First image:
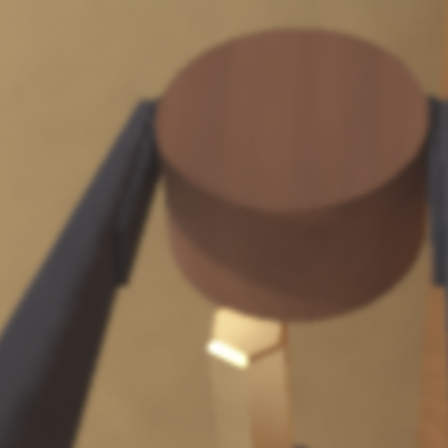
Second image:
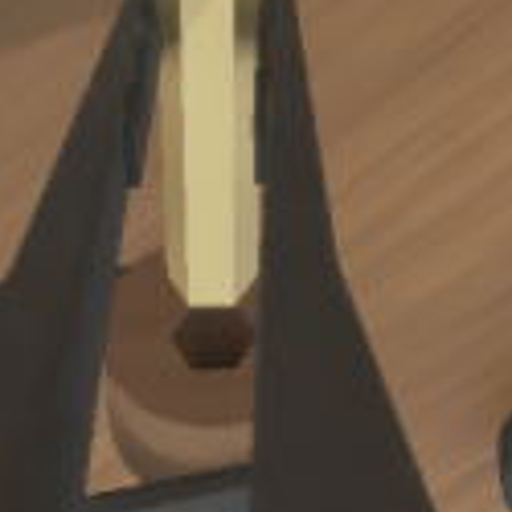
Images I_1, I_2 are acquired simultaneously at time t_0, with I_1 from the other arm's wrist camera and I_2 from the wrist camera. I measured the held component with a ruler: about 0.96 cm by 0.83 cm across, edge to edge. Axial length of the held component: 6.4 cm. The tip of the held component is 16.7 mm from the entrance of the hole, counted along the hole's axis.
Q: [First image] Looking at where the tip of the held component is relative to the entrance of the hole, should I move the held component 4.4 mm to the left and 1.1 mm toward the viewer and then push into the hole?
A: Not yet. That move goes the wrong way. Swing the held component's rear end 2 deg toward the viewer, pivoting on its tip. Move the held component 4.4 mm to the right and 1.1 mm toward the viewer. Then push it straight in.
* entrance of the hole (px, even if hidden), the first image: x=281, y=226
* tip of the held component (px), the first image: x=247, y=327
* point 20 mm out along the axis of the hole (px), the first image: x=288, y=351
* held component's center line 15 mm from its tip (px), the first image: x=254, y=409
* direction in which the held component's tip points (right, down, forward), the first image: [0.00, -0.77, -0.63]
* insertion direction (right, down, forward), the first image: [0.00, -0.80, -0.61]
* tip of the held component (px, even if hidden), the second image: x=212, y=277
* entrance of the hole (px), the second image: x=214, y=337
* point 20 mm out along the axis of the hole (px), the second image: x=206, y=223
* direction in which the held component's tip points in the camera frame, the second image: [-0.02, 0.77, 0.64]
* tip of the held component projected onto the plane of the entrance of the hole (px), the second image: x=218, y=370
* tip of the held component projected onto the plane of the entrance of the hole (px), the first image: x=239, y=222
